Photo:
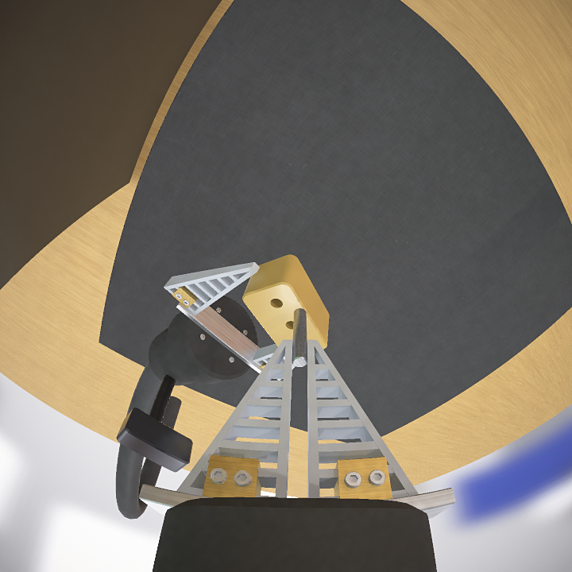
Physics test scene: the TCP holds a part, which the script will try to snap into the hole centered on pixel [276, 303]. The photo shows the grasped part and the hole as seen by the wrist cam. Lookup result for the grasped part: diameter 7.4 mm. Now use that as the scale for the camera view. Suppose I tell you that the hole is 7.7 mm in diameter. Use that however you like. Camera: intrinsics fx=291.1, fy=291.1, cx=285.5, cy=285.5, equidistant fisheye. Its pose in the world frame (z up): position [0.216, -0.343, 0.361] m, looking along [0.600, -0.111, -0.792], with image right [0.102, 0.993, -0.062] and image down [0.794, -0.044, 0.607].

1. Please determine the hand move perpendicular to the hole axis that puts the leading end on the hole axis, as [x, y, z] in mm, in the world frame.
[-1.6, -14.8, -1.3]
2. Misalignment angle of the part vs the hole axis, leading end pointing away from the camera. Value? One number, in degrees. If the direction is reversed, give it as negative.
+8
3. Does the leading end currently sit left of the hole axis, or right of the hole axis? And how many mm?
right, 14.8 mm
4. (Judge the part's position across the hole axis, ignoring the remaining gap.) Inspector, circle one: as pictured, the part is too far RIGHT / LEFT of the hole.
Right
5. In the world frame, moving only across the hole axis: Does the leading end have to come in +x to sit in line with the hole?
no
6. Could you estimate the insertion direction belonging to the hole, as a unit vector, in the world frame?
[-0.02, 0.09, -1.00]
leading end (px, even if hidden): (300, 312)
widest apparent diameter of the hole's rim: 13 px
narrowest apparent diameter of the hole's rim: 9 px
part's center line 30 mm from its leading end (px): (299, 348)
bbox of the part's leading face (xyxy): [294, 308, 305, 316]
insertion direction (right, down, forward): [0.15, -0.62, 0.77]
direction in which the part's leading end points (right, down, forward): [0.04, -0.53, 0.85]
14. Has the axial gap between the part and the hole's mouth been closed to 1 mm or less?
no
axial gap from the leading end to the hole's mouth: 5.9 mm
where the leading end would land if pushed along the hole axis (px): (301, 305)
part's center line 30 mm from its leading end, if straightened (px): (293, 353)
